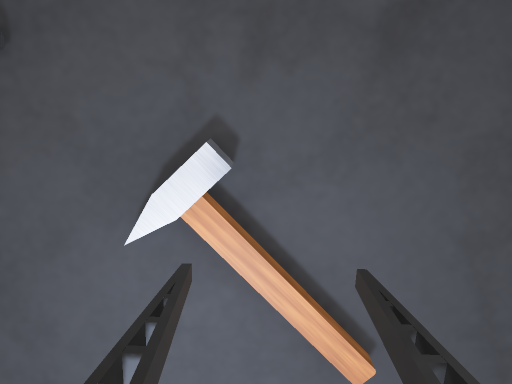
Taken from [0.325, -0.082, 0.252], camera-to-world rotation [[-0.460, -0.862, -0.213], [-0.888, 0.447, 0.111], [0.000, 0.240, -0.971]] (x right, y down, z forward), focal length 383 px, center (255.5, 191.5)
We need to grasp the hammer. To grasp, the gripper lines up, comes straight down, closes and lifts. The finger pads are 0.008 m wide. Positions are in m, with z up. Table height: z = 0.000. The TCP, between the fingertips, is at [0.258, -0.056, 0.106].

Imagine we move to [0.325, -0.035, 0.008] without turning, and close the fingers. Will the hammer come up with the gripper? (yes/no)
no

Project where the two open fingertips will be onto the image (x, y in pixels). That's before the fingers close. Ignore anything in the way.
[134, 130] and [242, 134]

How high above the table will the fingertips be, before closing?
0.008 m
